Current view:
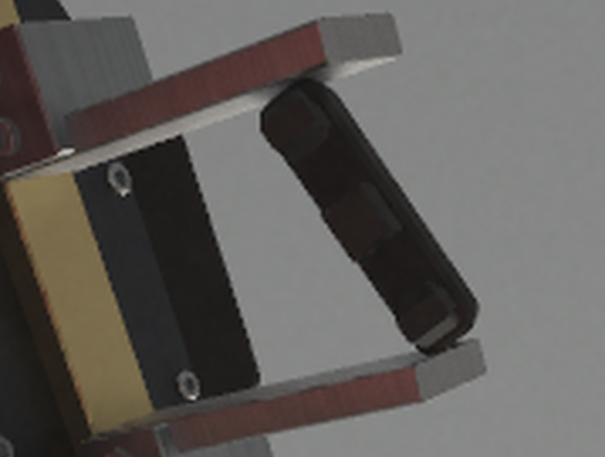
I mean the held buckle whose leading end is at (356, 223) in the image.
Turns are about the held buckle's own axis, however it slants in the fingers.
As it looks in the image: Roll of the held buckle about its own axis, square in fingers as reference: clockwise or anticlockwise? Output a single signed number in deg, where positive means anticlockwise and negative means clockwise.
20
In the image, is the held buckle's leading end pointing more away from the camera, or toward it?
toward
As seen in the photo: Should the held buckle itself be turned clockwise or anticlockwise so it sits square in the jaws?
clockwise
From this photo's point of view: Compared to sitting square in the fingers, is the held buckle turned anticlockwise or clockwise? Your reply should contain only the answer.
anticlockwise
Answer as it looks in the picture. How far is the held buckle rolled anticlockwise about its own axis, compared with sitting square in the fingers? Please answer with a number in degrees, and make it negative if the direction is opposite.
20
